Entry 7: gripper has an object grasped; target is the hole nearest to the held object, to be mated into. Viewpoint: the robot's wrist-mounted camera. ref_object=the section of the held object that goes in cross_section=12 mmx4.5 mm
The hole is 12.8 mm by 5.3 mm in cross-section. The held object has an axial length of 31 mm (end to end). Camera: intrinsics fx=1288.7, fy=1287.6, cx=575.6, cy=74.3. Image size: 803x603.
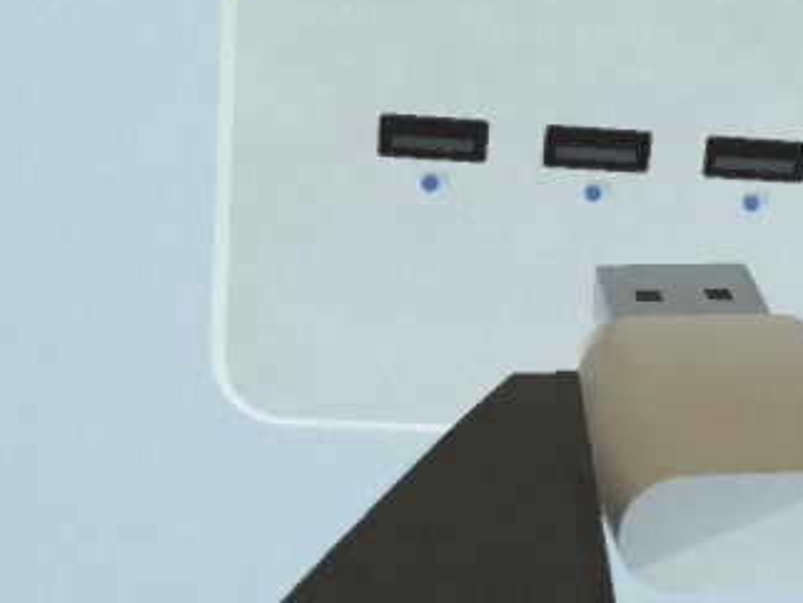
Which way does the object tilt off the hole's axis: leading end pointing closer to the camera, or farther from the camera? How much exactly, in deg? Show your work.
Leading end at [669, 288]
30 mm back along its center line: [759, 523]
If it were straight, that would be at [752, 500]
The difference has a component of 23.9 px farther from the camera
At about 15.56 px/mm, that's 23.9 / 15.56 = 1.5 mm
Its back end leans asin(1.5 / 30) = 3° that way, so its leading end points closer to the camera
Final answer: 3 degrees closer
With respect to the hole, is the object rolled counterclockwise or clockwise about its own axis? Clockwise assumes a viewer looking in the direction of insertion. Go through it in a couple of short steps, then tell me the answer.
Across its leading end, its midline runs from [593, 290] to [743, 287]
Matched to the hole, that would run from [593, 285] to [743, 292]
So it's rolled about 4° counterclockwise
Final answer: Counterclockwise
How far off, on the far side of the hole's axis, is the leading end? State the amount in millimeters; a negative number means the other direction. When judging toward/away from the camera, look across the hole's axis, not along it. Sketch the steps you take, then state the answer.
Leading end at [669, 288], hole at [597, 149]
Gap along the axis ≈ 51.5 mm
Pushed straight in, it lands at [600, 115]
Its miss has a component of 30.8 px closer to the camera
Scale that way ≈ 8.12 px/mm
Offset = 30.8 / 8.12 = 3.8 mm
Final answer: -3.8
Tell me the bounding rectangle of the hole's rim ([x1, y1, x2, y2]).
[541, 124, 653, 173]
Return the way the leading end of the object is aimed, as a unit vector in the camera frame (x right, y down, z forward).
[-0.10, -0.28, 0.95]
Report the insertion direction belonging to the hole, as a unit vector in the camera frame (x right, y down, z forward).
[-0.09, -0.24, 0.97]
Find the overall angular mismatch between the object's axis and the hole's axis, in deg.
3
